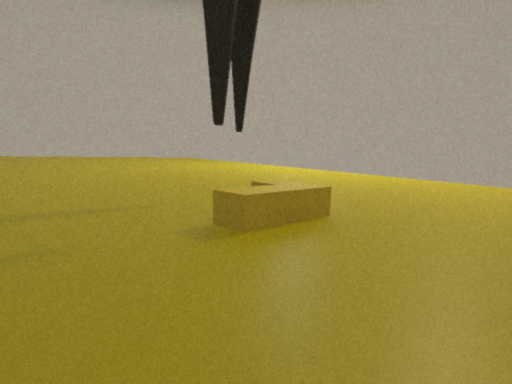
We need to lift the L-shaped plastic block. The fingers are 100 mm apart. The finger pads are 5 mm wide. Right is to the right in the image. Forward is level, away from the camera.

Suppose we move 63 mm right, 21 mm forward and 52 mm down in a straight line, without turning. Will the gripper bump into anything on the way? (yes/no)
yes
